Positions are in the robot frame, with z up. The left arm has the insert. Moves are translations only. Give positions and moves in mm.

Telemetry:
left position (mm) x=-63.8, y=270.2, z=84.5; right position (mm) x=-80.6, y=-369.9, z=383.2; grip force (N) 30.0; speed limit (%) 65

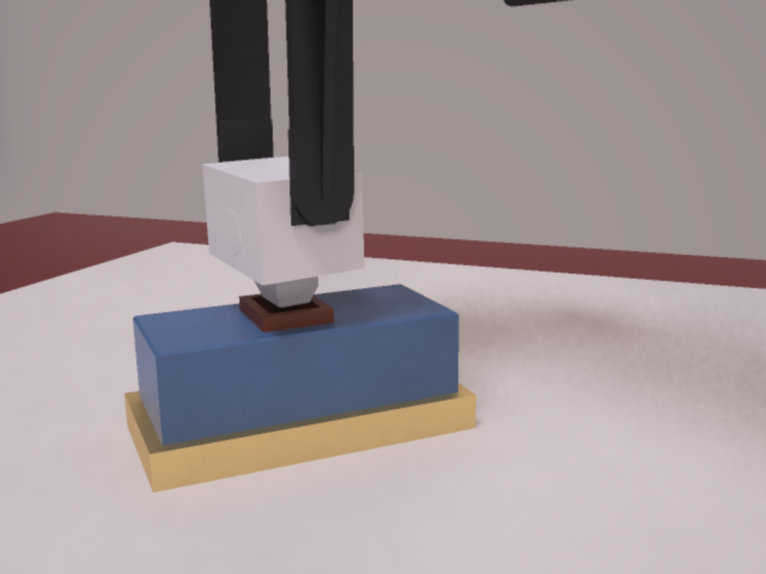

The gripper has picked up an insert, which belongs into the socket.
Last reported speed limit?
65%

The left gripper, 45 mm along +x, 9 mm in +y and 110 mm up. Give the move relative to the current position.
x=45.0, y=9.0, z=110.0
